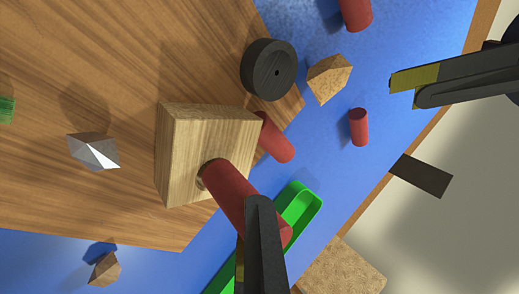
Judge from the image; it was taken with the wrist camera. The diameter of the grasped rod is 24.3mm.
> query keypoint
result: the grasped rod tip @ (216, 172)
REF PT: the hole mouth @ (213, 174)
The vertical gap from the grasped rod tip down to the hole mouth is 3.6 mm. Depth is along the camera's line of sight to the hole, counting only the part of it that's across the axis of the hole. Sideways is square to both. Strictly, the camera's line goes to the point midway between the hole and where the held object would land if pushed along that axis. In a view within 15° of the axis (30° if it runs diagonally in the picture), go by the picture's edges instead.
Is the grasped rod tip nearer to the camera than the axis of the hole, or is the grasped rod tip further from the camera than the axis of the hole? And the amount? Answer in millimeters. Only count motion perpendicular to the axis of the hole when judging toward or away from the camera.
3.6 mm nearer
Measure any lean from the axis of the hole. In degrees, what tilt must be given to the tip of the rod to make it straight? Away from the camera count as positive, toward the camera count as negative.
+3°
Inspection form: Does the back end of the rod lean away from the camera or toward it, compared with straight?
The back end leans 3° away from the camera.
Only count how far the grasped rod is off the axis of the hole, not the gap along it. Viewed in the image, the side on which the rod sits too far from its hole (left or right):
Right
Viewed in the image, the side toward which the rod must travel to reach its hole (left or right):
Left
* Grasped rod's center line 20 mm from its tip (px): (231, 189)
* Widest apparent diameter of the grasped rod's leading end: 31 px
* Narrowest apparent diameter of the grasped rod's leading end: 20 px
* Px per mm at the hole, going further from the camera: 1.0
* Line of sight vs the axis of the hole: 45°
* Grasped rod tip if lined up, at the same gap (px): (215, 177)
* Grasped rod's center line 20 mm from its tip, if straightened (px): (231, 188)
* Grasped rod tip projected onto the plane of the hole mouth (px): (214, 169)
